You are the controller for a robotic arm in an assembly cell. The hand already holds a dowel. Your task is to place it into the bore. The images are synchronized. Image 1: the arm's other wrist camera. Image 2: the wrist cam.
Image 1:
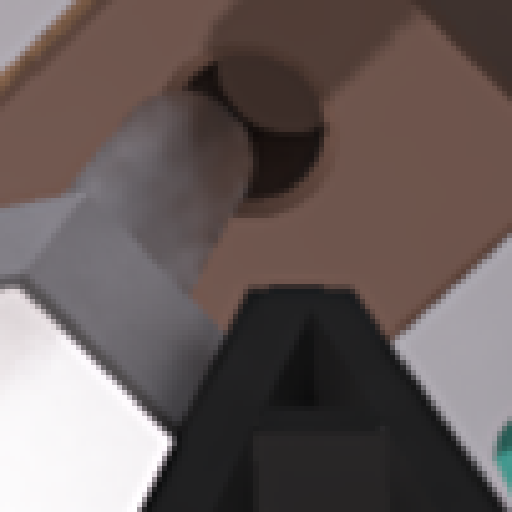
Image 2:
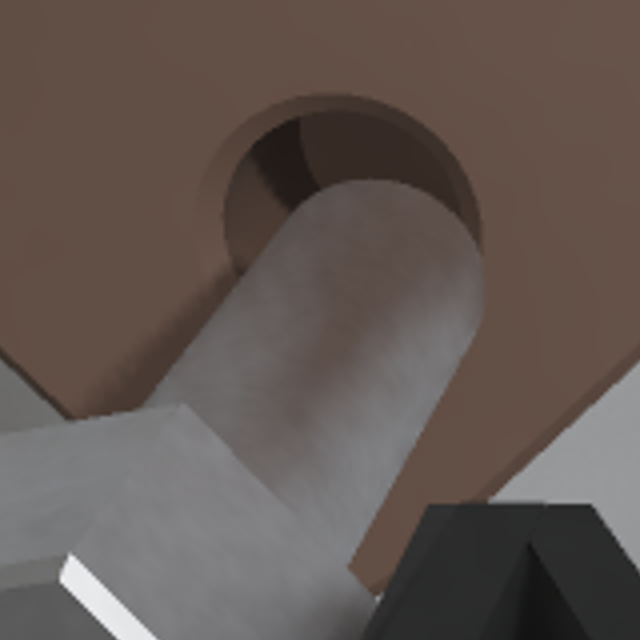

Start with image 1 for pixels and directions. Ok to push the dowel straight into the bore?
Not yet. Shift the dowel 3 mm right. Then guide it straight in.
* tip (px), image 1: [182, 159]
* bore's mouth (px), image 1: [247, 131]
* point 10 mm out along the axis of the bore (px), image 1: [220, 175]
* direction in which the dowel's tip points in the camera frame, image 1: [-0.02, -0.23, 0.97]
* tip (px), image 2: [377, 283]
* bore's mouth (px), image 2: [338, 233]
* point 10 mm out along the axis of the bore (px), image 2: [290, 300]
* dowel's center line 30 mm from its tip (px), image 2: [193, 563]
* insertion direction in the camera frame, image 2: [0.00, -0.26, 0.97]
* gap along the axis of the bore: 7 mm
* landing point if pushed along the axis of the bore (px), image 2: [407, 237]
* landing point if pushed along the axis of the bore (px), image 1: [203, 128]
